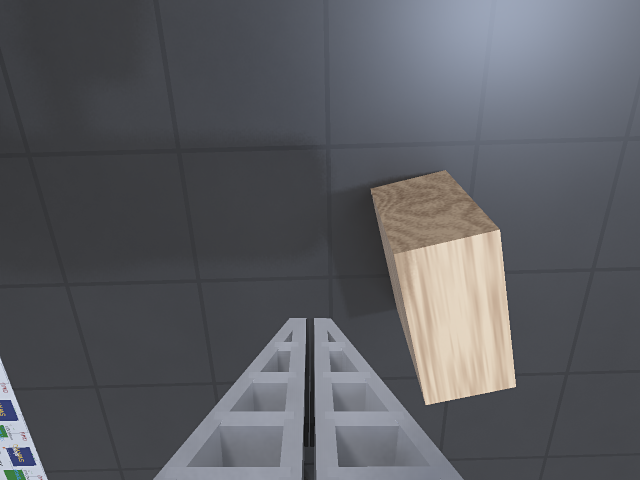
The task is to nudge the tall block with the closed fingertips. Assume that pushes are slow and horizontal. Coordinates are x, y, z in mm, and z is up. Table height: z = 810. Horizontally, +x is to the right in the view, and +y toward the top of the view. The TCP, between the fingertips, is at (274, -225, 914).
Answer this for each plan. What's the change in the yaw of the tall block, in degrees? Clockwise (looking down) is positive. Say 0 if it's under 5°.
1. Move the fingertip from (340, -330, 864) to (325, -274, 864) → 0
